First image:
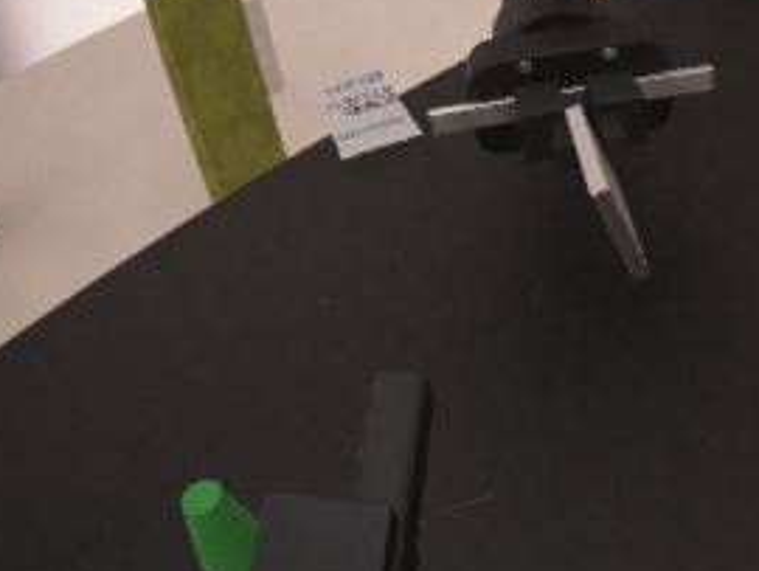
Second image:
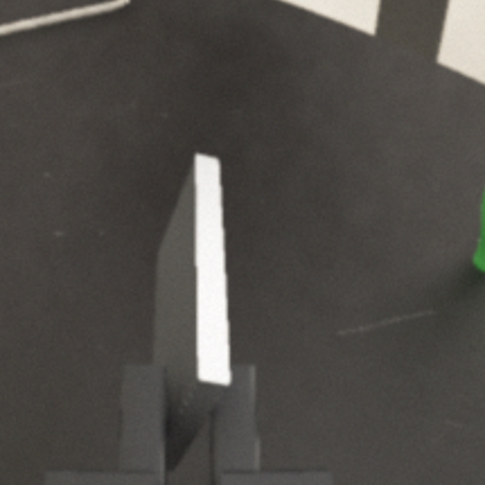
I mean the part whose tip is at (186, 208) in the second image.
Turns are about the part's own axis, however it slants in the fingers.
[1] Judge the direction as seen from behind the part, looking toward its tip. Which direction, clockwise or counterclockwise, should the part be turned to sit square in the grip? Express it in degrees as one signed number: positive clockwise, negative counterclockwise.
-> -17

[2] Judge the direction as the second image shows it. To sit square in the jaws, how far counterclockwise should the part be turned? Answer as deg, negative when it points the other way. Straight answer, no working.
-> 17

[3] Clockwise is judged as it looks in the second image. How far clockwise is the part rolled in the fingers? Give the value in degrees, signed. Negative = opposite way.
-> 17

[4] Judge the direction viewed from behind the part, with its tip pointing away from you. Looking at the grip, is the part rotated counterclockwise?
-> no
